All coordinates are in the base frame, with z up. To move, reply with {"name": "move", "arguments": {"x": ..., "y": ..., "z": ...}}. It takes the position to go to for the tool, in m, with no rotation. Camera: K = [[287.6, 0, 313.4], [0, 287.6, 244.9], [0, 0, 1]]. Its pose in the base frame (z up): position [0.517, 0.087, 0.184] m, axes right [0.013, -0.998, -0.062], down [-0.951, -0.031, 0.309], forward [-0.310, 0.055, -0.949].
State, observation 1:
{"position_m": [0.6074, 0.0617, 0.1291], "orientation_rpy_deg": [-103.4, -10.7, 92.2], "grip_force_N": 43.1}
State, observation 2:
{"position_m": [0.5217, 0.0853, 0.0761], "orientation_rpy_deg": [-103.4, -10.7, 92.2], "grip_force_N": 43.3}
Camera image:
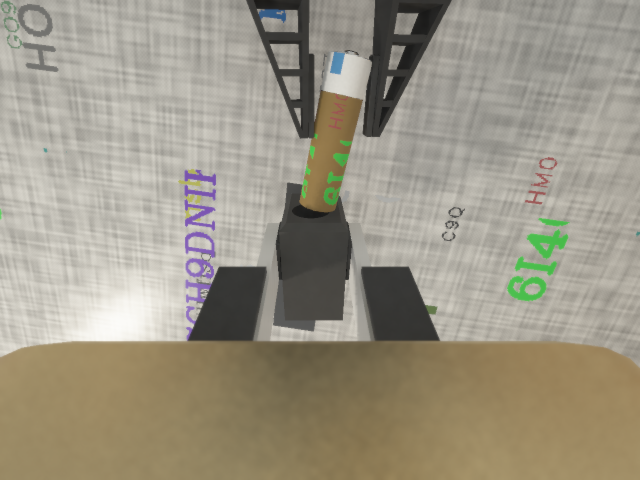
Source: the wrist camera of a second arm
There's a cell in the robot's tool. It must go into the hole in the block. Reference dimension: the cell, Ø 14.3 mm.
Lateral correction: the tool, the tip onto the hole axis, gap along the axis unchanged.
{"name": "move", "arguments": {"x": 0.5216, "y": 0.0877, "z": 0.0764}}

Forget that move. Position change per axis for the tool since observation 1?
[-0.0857, 0.0236, -0.0530]
